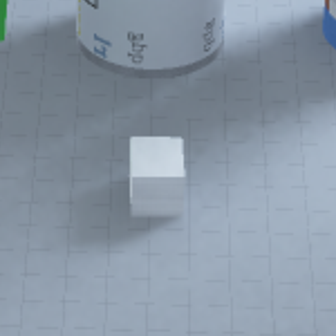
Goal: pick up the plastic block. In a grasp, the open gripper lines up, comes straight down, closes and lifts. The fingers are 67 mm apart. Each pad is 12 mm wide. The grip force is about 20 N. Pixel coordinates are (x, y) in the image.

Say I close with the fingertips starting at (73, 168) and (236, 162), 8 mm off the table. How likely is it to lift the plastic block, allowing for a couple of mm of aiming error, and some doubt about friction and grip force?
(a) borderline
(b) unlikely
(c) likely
c
